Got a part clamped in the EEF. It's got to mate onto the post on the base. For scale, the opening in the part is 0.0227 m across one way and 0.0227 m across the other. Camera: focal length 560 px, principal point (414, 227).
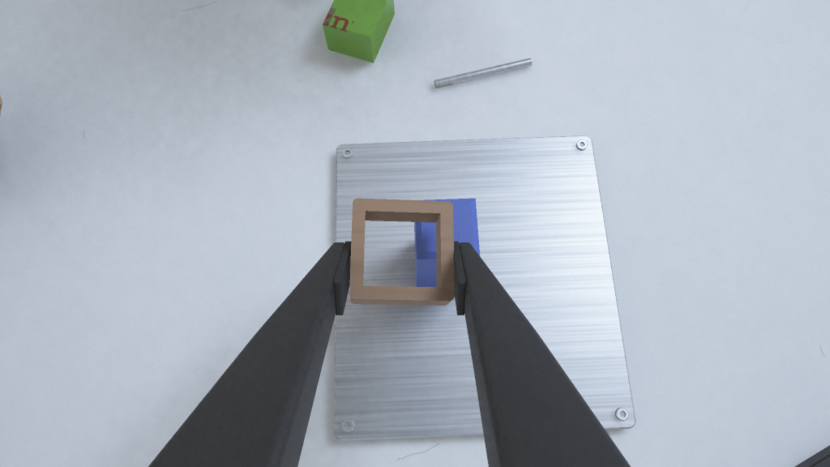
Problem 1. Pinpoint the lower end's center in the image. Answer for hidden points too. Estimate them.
(400, 256)
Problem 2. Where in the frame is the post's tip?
(447, 226)
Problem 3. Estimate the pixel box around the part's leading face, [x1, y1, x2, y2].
[349, 208, 449, 305]
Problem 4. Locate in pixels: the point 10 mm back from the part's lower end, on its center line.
(402, 248)
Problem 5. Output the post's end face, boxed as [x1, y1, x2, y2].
[420, 201, 474, 252]
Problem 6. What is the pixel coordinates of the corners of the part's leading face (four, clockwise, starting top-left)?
(353, 208), (447, 211), (449, 305), (349, 304)
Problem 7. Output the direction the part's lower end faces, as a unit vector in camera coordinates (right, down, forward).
[-0.10, 0.27, 0.96]
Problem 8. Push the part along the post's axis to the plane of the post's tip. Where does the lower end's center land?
(401, 264)
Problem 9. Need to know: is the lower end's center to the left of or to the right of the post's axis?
left
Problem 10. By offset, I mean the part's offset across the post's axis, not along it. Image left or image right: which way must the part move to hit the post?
Image right
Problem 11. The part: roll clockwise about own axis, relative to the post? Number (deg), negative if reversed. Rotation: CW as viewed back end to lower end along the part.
2
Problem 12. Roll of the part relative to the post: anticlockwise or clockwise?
clockwise
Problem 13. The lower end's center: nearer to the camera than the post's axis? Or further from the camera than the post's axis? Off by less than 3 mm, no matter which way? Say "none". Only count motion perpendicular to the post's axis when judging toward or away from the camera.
nearer
